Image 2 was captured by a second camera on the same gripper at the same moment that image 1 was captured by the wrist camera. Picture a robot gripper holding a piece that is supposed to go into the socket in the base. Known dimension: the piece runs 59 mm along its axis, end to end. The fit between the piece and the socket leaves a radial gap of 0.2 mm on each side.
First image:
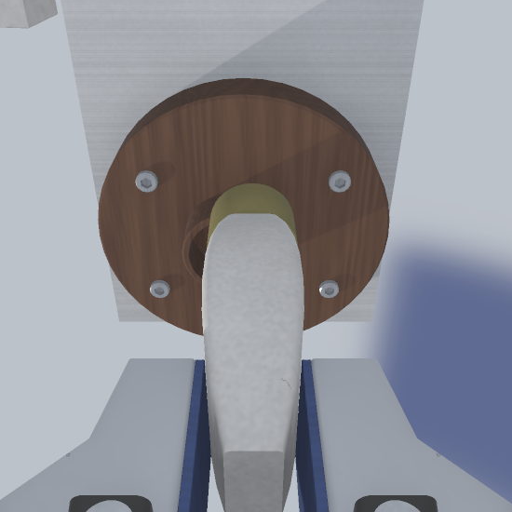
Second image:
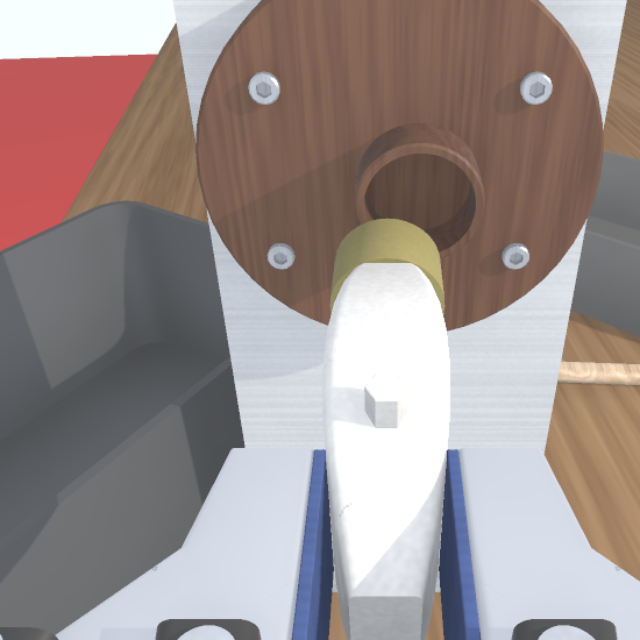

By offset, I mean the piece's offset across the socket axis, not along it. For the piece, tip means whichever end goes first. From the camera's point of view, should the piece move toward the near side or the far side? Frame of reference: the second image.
Toward the near side.
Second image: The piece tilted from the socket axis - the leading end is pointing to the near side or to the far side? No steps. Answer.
Near side
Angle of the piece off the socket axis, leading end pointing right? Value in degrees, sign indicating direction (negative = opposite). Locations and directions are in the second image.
0
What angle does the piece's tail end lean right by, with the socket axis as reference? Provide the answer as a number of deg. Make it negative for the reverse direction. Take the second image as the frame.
0
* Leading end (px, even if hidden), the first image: x=252, y=219
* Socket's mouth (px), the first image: x=229, y=255
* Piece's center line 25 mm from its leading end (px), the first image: x=252, y=294
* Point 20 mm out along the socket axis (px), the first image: x=225, y=320
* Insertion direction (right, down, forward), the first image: [0.00, -0.56, 0.83]
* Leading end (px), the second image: x=387, y=262
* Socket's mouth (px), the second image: x=419, y=207
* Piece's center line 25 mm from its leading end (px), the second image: x=387, y=369
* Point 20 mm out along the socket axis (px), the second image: x=426, y=277
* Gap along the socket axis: 0.5 mm
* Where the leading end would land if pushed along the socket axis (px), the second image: x=387, y=260
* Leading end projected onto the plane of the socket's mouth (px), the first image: x=252, y=217
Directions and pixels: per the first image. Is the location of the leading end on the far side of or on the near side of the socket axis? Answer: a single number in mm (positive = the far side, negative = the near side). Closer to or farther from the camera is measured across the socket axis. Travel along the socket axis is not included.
-9.4
